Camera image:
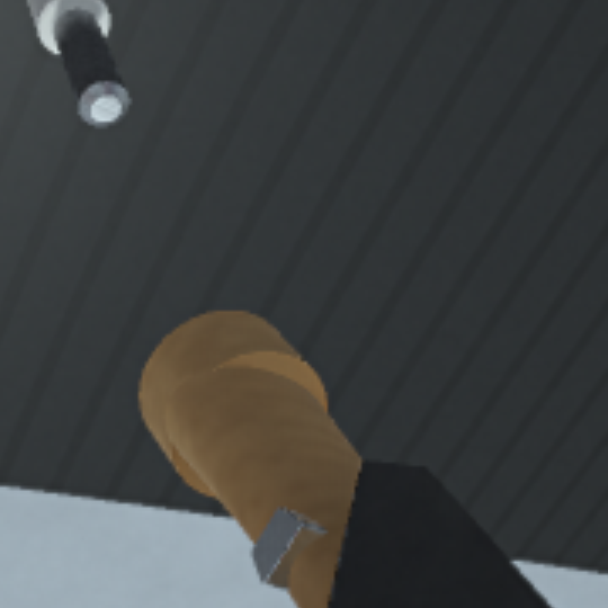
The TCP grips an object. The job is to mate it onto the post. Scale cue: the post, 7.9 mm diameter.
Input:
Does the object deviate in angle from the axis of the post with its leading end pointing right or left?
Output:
Left
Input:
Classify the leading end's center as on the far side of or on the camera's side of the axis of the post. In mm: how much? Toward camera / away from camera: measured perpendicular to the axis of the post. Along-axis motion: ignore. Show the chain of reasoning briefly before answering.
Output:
Leading end at (214, 381), post at (105, 109)
Gap along the axis ≈ 68.6 mm
Pushed straight on, it lands at (106, 99)
Its miss has a component of 8.9 px towards the camera
Scale that way ≈ 5.59 px/mm
Offset = 8.9 / 5.59 = 1.6 mm
Answer: Camera's side, 1.6 mm
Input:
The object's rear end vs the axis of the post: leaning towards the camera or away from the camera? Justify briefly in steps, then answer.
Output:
Leading end at (214, 381)
30 mm back along its center line: (325, 522)
If it were straight, that would be at (287, 571)
The difference has a component of 26.5 px towards the camera
At about 6.49 px/mm, that's 26.5 / 6.49 = 4.1 mm
Its rear end leans asin(4.1 / 30) = 8° that way, so its leading end points away from the camera
Answer: Towards
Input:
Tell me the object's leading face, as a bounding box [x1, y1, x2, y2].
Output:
[138, 309, 287, 451]
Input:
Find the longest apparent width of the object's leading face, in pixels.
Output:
161 px
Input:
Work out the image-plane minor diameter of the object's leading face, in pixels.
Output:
129 px
